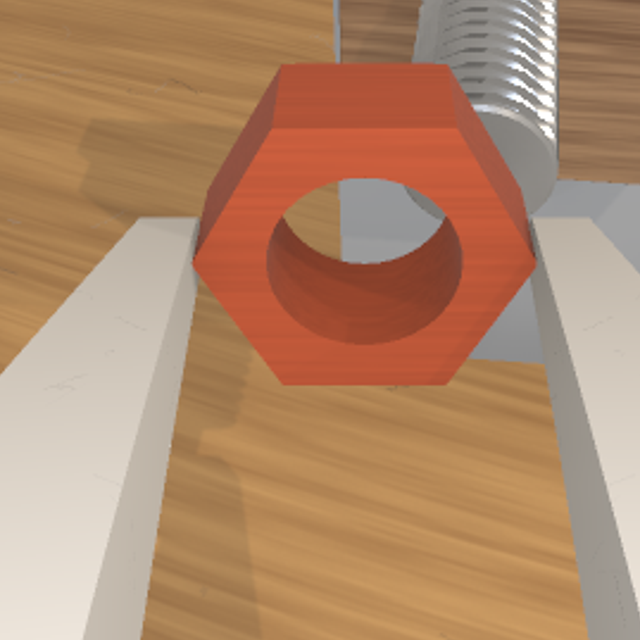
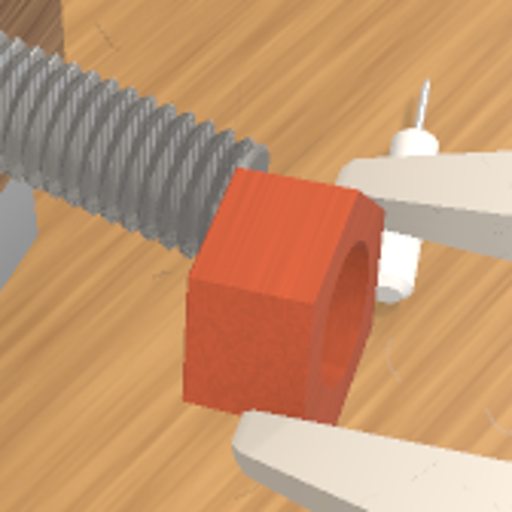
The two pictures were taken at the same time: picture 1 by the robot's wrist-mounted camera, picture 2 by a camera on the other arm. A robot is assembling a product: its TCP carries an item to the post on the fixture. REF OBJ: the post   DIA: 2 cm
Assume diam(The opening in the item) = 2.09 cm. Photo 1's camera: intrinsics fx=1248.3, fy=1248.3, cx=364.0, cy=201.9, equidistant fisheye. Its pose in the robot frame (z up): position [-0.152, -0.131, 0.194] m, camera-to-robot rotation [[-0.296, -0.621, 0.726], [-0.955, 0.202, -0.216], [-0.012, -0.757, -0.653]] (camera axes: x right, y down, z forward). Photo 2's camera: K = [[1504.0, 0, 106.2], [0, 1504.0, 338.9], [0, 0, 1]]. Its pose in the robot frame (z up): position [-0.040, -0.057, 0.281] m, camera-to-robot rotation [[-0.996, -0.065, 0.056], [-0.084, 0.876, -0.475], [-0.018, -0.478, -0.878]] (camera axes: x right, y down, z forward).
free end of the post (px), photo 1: (477, 171)
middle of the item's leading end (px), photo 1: (364, 188)
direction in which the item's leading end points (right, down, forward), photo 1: [0.00, -0.49, 0.87]
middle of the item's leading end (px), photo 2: (227, 290)
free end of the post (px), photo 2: (241, 208)
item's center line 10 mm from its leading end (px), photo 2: (296, 305)
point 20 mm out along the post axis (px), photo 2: (369, 264)
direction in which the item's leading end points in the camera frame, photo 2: [-0.91, -0.22, 0.37]
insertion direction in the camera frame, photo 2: [-0.88, -0.42, 0.24]
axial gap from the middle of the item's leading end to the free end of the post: 4.4 mm
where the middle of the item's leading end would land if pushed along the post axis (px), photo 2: (199, 277)
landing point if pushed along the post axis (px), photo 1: (368, 164)

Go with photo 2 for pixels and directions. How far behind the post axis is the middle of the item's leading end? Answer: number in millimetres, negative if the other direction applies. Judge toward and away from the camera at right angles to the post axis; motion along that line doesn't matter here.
-6.6

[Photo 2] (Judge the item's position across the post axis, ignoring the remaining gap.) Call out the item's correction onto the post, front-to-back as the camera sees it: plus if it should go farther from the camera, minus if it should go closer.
+6.6 mm

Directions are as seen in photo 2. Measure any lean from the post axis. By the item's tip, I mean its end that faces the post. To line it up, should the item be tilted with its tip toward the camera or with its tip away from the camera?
Tilt it 7° with its tip toward the camera.

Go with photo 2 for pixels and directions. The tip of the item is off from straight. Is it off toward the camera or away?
away

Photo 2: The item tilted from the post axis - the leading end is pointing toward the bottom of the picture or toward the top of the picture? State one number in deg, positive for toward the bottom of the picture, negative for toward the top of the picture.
12

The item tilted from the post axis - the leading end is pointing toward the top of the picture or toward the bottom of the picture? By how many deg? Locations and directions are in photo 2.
12° down
